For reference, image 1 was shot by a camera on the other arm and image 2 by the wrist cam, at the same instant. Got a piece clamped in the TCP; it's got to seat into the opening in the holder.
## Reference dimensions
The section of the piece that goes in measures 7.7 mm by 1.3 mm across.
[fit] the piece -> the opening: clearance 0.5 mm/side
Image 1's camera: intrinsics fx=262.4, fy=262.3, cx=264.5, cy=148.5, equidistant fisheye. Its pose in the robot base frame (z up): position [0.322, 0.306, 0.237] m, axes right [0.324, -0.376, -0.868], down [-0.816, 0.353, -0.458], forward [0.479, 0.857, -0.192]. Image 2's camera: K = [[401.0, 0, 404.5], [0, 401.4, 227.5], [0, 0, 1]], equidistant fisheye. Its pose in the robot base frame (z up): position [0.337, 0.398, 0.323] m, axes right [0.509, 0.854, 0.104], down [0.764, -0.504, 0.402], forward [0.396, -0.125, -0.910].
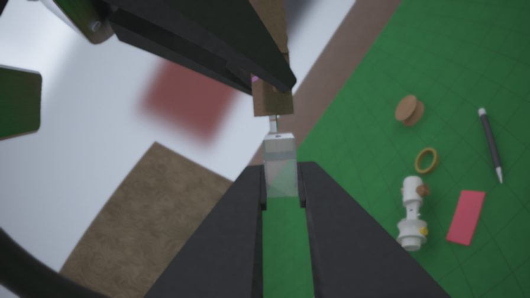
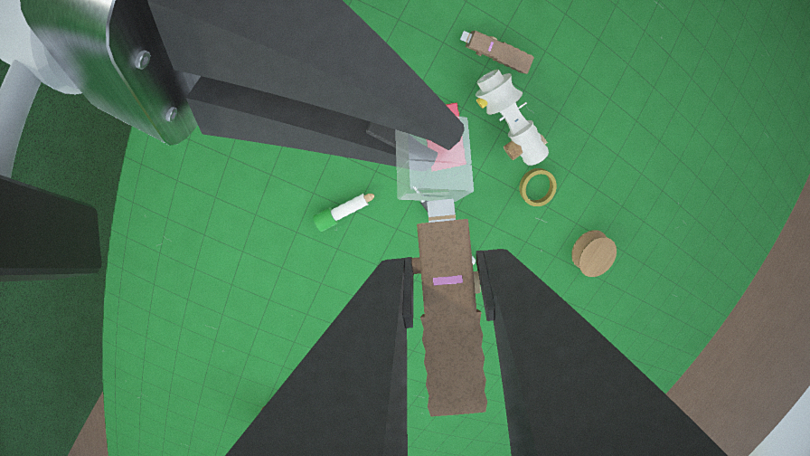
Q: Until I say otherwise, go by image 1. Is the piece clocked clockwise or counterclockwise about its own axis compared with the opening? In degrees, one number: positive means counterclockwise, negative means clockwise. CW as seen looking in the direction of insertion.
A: 23
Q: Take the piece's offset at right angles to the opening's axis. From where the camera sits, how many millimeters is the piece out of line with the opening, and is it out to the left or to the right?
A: 1.5 mm, to the left
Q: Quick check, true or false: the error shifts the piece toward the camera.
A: False
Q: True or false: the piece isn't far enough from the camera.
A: False
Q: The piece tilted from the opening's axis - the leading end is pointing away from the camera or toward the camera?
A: toward
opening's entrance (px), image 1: (278, 136)
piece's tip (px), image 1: (274, 132)
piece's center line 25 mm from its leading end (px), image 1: (270, 73)
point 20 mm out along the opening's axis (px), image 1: (274, 88)
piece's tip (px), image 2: (440, 200)
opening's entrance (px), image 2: (434, 195)
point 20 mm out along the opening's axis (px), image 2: (438, 264)
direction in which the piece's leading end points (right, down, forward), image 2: [-0.08, -0.99, 0.14]
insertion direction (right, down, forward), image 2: [-0.04, -0.99, 0.17]
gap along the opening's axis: 1.6 mm
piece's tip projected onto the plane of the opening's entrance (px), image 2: (439, 194)
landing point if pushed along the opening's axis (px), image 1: (274, 136)
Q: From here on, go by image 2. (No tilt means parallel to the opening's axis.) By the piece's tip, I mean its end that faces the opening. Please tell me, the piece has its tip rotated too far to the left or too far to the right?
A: Too far to the left.
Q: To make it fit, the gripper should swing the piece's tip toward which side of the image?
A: Right
